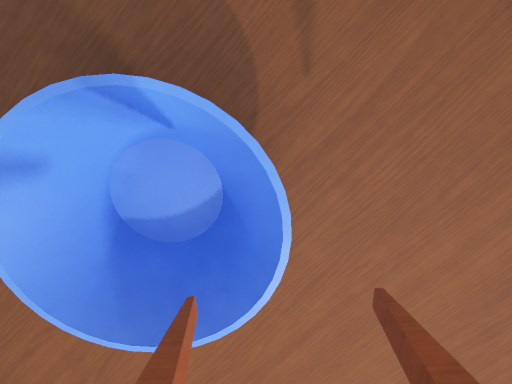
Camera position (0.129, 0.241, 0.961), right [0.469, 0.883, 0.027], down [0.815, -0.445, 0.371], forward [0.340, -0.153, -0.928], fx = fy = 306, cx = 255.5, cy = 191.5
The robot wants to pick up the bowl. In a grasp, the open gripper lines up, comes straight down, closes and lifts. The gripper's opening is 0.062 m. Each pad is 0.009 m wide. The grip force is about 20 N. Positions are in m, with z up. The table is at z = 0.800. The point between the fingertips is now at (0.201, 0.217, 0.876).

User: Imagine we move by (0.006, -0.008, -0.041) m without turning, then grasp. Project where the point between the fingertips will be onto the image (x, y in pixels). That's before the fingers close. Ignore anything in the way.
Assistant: (266, 254)

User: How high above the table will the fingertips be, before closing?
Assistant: 0.035 m

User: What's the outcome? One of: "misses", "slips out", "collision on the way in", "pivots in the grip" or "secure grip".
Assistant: pivots in the grip
